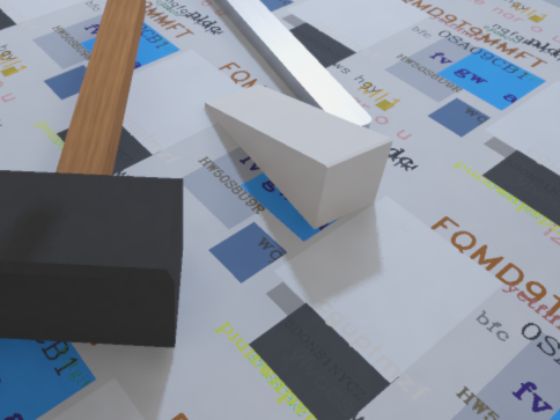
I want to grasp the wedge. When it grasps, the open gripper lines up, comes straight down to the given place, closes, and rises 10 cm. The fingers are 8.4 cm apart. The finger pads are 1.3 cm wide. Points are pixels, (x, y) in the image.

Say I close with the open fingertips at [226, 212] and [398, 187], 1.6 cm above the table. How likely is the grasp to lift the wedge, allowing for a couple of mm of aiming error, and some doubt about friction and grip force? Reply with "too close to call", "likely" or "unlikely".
too close to call
